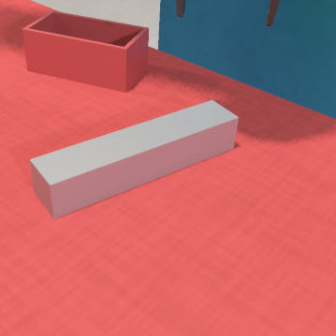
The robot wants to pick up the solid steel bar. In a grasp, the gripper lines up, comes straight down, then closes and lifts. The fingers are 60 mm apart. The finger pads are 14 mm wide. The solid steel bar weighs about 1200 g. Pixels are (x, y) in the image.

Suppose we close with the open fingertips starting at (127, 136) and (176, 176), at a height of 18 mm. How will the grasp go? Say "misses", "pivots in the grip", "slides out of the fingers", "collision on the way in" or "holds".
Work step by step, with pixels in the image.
Way in: clear.
The fingers overlap it by 11 mm from their tips.
Width at the pads: 31 mm
Once gripped, the pads press on it head-on.
Weight: about 1200 g
Center of mass: (141, 153), 2 mm horizontally from the middle of where it's gripped
The pads can hold that.
Answer: holds
